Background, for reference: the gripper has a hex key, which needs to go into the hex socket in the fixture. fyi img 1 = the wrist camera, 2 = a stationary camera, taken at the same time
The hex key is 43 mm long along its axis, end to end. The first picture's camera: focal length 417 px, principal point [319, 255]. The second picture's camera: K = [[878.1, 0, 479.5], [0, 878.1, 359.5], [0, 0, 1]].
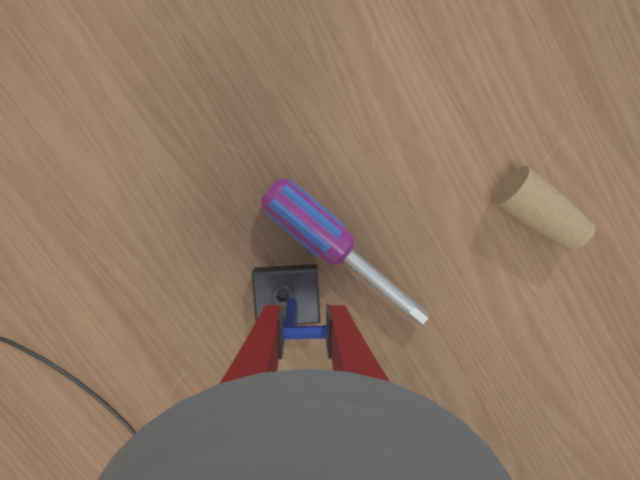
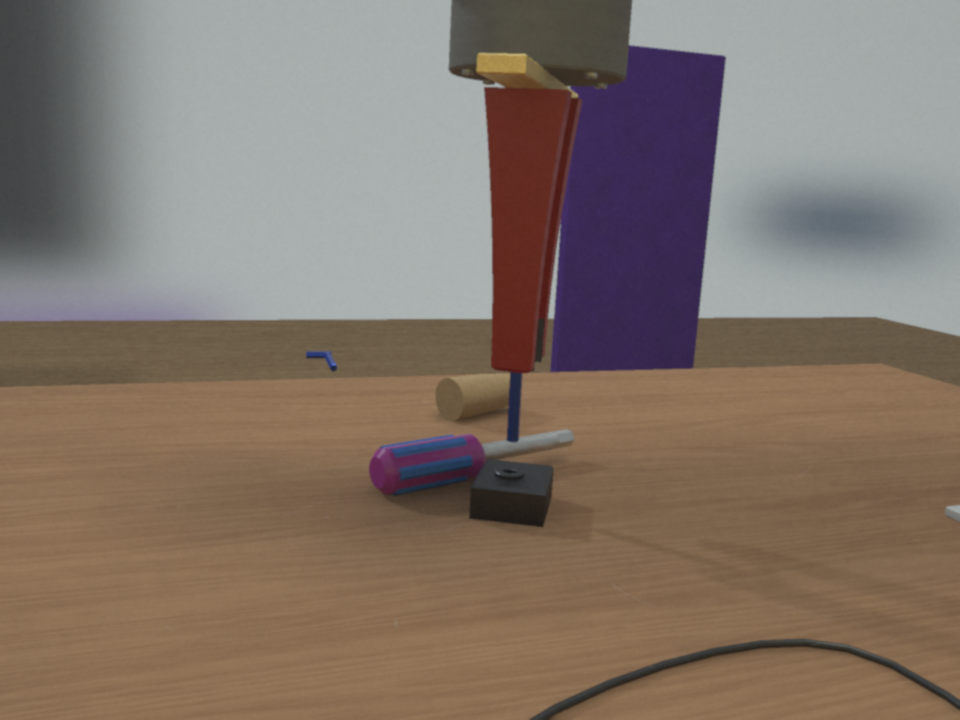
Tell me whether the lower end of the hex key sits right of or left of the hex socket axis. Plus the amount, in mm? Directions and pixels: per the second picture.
0.4 mm right
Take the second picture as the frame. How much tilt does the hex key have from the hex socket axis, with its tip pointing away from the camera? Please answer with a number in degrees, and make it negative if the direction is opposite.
-1
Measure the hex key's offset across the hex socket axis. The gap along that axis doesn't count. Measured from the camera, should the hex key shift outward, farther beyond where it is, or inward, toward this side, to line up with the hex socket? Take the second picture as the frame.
Inward
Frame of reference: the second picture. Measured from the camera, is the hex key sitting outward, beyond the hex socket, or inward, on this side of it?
Outward
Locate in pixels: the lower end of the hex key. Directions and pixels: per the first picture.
[292, 302]
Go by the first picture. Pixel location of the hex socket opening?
[282, 297]
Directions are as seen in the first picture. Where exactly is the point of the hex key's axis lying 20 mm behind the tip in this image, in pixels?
[291, 315]
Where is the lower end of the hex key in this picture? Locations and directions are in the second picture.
[512, 441]
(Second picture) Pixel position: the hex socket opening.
[509, 470]
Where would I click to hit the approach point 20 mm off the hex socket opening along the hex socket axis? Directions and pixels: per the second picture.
[512, 422]
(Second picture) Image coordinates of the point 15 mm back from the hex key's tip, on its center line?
[514, 404]
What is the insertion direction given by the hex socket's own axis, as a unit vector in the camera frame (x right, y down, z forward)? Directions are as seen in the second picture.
[-0.05, 0.98, 0.21]
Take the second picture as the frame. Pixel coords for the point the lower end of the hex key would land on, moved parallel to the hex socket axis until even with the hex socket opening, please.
[511, 466]
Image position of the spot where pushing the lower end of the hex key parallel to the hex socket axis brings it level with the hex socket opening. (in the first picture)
[292, 296]
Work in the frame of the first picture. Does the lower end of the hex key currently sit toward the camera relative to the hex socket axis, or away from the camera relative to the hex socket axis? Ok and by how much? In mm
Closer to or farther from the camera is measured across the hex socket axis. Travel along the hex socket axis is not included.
1.2 mm toward
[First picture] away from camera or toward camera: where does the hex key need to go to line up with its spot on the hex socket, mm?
away from camera, 1.2 mm
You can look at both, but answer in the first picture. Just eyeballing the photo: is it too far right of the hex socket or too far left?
It's too far right.
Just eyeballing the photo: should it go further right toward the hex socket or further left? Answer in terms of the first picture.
It should go further left.
